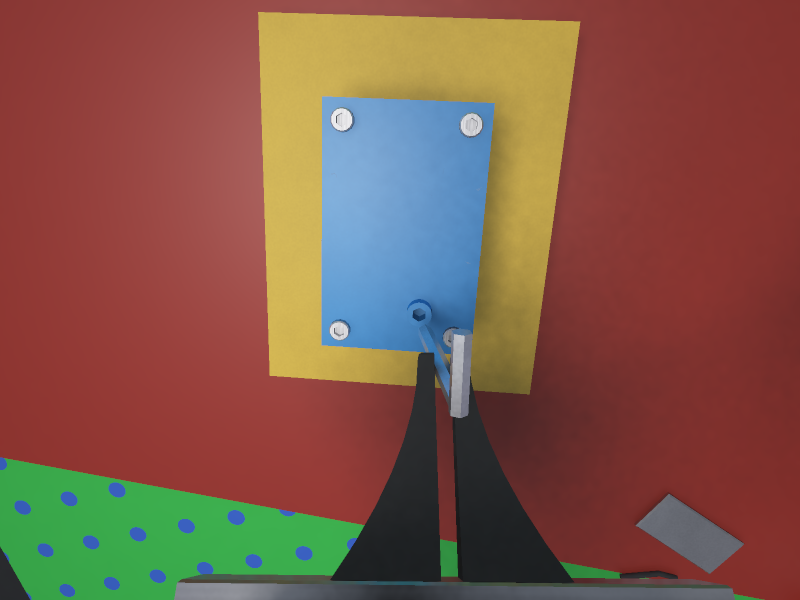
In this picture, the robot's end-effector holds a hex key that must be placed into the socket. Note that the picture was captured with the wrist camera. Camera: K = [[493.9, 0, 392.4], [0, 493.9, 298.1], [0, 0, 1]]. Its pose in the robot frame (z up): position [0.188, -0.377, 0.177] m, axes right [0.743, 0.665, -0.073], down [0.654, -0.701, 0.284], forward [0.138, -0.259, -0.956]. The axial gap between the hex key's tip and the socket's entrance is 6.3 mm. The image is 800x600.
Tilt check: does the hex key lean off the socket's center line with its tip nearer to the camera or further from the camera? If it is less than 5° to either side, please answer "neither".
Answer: neither

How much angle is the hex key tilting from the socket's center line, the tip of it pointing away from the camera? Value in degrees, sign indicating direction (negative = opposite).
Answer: 1

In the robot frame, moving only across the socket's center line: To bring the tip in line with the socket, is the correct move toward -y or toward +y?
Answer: +y

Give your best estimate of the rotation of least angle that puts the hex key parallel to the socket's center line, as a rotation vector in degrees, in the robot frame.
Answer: [7, -7, 0]

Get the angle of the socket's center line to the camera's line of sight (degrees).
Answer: 18

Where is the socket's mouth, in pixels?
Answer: (419, 314)

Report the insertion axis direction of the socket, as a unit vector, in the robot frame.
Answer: [0.00, 0.00, -1.00]

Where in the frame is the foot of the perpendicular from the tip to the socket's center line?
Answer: (418, 322)

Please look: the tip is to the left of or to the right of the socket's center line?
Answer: right

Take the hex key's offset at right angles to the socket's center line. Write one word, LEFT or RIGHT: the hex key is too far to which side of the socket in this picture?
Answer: RIGHT

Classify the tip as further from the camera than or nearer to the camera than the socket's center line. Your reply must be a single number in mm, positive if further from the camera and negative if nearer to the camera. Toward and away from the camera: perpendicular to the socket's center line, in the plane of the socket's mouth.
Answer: 2.4

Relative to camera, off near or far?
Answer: Far

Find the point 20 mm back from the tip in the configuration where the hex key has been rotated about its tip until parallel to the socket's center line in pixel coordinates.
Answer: (423, 361)

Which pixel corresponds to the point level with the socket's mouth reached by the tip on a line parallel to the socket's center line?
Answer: (424, 323)

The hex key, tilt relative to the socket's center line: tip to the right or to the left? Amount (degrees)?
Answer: 10° left

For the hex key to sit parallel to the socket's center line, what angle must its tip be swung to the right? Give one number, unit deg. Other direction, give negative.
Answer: 10

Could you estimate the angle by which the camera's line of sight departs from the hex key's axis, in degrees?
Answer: 22

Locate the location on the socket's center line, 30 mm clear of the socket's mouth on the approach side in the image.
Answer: (416, 357)

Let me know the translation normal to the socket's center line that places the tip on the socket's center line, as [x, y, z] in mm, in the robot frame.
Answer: [-2.9, 0.7, 0.0]

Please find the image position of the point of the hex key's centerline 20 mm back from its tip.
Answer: (438, 360)

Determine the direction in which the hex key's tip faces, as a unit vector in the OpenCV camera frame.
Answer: [-0.09, -0.27, 0.96]

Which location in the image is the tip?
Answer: (424, 330)
